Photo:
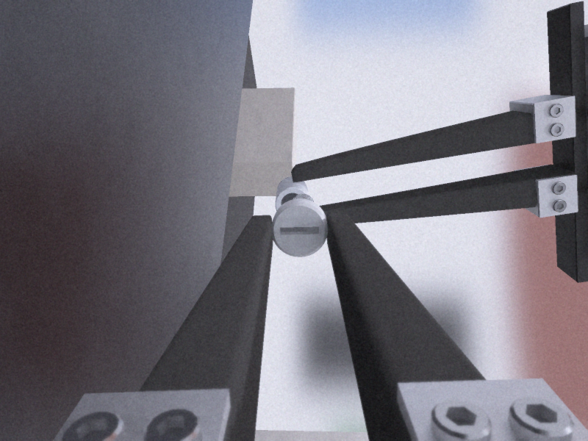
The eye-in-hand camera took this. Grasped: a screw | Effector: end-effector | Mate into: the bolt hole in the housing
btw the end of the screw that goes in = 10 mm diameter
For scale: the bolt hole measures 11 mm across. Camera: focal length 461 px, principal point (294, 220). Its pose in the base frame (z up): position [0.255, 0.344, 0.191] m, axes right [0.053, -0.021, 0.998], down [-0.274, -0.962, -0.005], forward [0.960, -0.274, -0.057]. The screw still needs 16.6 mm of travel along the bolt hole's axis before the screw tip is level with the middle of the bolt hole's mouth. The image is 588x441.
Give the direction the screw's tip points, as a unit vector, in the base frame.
[1.00, -0.04, -0.01]

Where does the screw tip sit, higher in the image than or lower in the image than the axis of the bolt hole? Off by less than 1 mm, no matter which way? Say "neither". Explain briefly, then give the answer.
Tip at (302, 204), bolt hole at (292, 204)
Gap along the axis ≈ 16.6 mm
Pushed straight in, it lands at (301, 195)
Its miss has a component of 8.7 px toward the top of the picture
Scale that way ≈ 2.14 px/mm
Offset = 8.7 / 2.14 = 4.1 mm
Answer: higher

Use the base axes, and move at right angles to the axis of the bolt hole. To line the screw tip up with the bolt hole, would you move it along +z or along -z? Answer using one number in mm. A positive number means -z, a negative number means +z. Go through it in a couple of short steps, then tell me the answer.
Move right ≈ -4.2 mm, along [0.06, -0.02, 1.00]
Move toward the bottom of the picture ≈ 4.1 mm, along [0.00, -1.00, -0.02]
z: -4.2 × 1.0 + 4.1 × -0.02 = -4.3 mm
Answer: 4.3

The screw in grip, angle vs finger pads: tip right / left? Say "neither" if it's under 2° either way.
right

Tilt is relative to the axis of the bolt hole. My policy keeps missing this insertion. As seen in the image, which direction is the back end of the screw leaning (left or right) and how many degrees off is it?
Left, 3 degrees

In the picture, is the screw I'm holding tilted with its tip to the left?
No

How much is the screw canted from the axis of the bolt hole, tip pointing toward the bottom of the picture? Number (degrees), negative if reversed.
2

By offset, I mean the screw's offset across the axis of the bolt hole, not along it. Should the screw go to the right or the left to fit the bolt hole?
It should go to the left.

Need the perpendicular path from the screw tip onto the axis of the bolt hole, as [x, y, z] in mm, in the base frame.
[-0.3, -4.0, -4.3]

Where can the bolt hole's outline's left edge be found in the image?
(280, 204)

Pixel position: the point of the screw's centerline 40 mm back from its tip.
(299, 228)

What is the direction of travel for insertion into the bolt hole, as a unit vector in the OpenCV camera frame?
[-0.01, -0.27, 0.96]

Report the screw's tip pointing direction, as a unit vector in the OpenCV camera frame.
[0.05, -0.24, 0.97]

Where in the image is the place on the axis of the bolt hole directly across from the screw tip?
(292, 214)

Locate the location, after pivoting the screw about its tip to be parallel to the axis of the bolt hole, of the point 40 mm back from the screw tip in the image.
(305, 233)
